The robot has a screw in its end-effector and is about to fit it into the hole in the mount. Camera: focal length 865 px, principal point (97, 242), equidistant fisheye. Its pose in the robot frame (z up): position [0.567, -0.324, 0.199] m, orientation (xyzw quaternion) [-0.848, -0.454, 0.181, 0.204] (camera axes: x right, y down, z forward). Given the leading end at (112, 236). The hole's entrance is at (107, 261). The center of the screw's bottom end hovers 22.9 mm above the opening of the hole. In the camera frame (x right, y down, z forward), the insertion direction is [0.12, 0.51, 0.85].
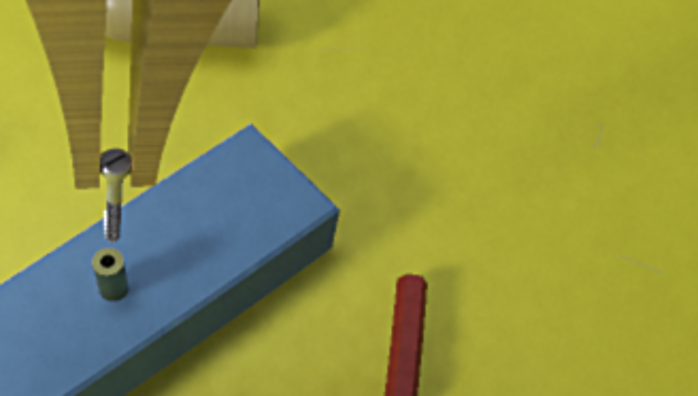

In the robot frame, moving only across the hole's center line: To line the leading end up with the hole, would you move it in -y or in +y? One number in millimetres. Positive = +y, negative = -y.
+1
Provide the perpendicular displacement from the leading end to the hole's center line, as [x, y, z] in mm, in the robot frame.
[-8.3, 1.0, 0.0]
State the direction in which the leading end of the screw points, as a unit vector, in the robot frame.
[-0.07, -0.11, -0.99]
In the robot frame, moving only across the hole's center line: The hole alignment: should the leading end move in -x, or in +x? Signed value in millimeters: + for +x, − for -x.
-8
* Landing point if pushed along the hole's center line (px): (123, 290)
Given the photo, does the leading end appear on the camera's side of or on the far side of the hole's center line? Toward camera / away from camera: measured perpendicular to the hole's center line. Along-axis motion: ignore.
Camera's side
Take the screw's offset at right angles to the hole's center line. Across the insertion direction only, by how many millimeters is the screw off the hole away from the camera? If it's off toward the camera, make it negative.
-8 mm
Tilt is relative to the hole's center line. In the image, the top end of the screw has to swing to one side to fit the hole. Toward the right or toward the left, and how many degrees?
Toward the left, 7°
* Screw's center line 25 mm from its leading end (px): (115, 160)
